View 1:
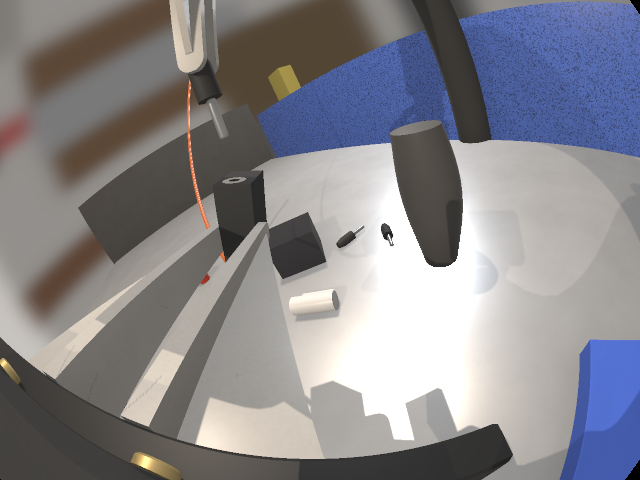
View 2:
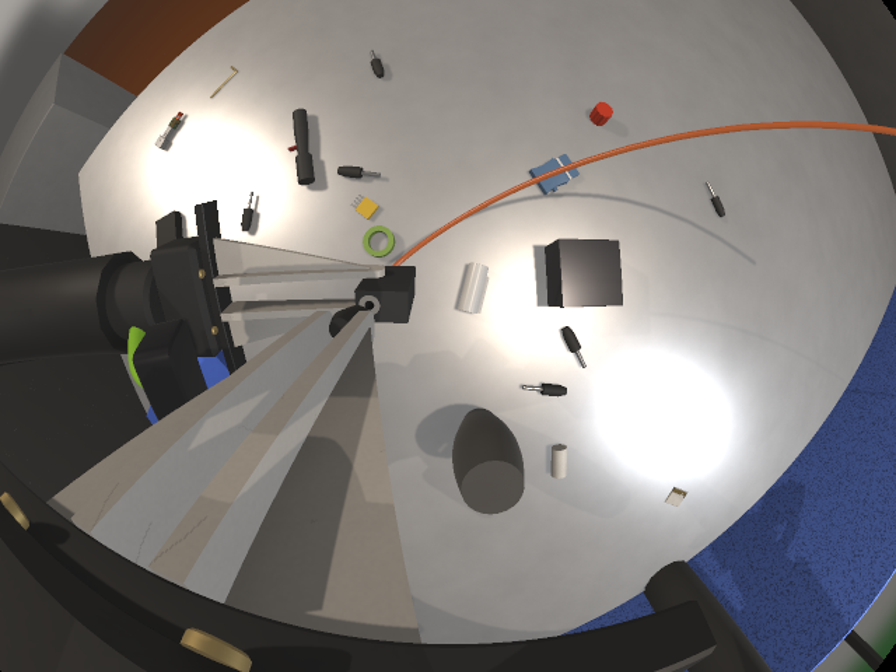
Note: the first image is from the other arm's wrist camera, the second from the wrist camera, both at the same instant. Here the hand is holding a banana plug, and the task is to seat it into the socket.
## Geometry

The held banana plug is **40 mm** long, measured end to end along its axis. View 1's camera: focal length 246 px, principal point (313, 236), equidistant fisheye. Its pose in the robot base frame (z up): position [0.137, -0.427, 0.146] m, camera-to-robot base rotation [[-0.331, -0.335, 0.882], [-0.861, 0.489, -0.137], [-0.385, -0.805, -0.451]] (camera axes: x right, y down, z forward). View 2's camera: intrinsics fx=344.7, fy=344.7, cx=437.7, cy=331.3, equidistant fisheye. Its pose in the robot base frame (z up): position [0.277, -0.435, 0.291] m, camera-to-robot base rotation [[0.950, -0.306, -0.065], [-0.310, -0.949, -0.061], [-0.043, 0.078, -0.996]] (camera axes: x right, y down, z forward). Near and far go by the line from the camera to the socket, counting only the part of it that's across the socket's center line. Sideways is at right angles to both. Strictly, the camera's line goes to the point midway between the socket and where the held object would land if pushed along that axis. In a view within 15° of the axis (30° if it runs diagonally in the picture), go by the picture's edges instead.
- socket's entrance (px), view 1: (234, 180)
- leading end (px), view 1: (224, 138)
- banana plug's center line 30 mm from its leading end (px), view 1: (201, 74)
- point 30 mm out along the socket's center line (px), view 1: (229, 107)
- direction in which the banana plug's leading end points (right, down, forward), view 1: [0.30, 0.84, 0.44]
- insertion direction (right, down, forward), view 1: [0.00, 0.89, 0.46]
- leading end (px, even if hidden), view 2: (368, 313)
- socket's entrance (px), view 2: (369, 305)
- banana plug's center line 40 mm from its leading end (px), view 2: (339, 329)
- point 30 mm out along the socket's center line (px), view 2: (354, 335)
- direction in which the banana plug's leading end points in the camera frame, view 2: [0.02, -0.17, 0.99]
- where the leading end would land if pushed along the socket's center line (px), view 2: (376, 298)
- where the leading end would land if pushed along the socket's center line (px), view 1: (228, 178)
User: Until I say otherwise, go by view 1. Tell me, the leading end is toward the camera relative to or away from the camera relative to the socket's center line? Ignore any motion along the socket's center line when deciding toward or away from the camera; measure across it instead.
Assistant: away
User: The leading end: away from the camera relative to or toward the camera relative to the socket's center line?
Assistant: away
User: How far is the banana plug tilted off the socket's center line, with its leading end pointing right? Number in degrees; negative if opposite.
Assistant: +17
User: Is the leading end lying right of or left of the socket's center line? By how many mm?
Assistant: left, 2 mm
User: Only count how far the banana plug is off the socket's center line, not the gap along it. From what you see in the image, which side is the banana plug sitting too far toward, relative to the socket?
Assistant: The left
